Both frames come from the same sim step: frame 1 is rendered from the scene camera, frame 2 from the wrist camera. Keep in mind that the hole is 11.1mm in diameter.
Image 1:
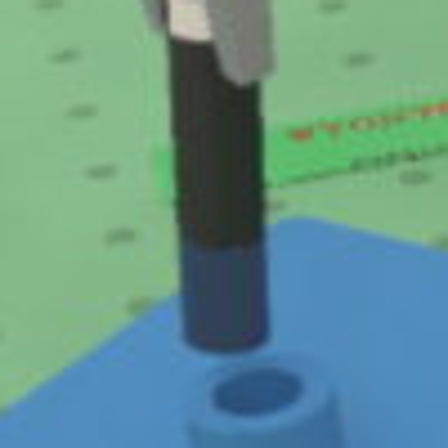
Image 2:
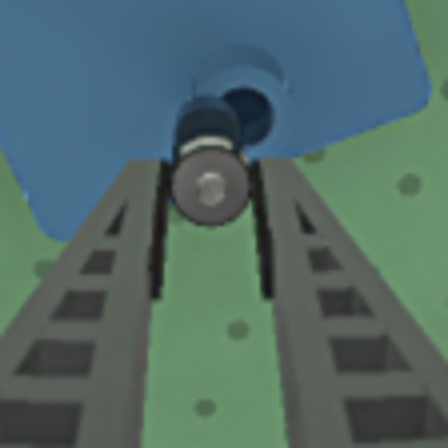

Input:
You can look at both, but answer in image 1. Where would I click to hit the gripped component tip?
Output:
(226, 338)
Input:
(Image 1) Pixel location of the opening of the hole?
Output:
(258, 392)
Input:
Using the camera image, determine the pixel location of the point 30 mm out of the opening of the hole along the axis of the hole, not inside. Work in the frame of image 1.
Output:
(212, 165)
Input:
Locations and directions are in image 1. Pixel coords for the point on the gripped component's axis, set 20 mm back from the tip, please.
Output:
(219, 181)
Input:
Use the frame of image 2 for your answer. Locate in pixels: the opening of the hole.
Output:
(243, 118)
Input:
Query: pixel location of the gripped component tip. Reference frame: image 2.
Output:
(206, 125)
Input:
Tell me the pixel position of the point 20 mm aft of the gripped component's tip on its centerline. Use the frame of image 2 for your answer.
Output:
(208, 148)
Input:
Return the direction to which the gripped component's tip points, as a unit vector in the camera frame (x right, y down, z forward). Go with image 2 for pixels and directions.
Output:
[-0.09, -0.16, 0.98]
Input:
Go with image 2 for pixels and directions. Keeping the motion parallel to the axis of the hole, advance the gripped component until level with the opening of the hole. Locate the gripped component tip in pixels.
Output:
(206, 116)
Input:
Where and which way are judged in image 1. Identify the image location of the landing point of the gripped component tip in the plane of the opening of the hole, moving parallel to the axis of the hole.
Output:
(233, 371)
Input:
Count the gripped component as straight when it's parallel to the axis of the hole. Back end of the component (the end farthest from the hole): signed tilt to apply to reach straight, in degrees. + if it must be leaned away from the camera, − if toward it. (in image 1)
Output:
-3°
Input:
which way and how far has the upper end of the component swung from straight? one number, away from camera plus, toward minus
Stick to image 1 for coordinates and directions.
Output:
+3°
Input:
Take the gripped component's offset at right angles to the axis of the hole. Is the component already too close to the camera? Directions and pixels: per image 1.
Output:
No
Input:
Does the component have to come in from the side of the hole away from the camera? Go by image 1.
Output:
Yes
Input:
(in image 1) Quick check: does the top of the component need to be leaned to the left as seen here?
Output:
Yes.
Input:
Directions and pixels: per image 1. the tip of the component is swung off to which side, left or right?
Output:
left
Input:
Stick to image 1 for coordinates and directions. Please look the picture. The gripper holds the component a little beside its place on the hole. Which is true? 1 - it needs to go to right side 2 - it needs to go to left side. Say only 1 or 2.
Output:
1
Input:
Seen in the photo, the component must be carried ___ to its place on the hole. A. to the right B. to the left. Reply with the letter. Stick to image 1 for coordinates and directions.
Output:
A
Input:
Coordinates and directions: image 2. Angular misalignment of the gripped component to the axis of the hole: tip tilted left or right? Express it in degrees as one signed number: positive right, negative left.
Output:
-1
